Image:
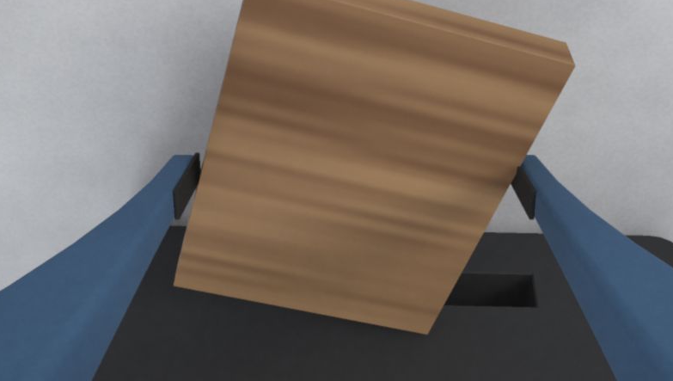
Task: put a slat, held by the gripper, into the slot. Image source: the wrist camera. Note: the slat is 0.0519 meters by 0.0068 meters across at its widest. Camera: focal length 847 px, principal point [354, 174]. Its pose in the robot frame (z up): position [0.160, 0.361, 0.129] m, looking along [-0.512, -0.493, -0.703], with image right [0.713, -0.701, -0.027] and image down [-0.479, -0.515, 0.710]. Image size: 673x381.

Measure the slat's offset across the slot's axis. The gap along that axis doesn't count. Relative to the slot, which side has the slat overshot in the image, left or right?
Left

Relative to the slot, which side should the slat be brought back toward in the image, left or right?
Right

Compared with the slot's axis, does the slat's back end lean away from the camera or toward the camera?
away

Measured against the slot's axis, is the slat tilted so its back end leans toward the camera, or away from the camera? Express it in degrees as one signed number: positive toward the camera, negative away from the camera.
-6

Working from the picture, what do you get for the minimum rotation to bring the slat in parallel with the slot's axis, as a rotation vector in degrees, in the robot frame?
[4, -4, 17]

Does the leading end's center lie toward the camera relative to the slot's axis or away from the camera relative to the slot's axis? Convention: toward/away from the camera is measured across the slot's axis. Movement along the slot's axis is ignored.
toward

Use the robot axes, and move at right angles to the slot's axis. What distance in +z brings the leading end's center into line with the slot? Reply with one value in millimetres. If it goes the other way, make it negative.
-9.6

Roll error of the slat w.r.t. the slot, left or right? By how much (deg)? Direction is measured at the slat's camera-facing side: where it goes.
2° right

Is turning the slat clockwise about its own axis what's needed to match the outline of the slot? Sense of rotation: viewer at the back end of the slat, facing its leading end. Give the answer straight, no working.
yes

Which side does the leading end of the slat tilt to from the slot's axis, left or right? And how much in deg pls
17° left

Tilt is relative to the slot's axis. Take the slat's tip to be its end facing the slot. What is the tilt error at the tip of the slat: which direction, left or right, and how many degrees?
Left, 17°

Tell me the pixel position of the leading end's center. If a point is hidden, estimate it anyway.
[304, 298]

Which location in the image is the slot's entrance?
[408, 287]

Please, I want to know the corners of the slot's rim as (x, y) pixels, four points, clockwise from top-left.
[285, 268], [531, 273], [536, 306], [282, 300]

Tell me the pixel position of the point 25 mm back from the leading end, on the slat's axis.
[339, 209]

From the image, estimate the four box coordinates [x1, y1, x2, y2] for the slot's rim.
[282, 268, 536, 306]

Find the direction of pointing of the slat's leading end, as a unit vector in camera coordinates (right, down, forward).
[-0.29, 0.74, 0.60]

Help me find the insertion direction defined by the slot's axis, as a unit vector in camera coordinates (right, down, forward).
[0.00, 0.70, 0.71]

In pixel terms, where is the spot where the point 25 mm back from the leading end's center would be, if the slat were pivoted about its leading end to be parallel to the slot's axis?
[298, 215]

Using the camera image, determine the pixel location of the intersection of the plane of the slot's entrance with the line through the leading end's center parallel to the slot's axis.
[306, 321]

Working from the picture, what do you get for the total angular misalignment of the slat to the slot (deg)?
18
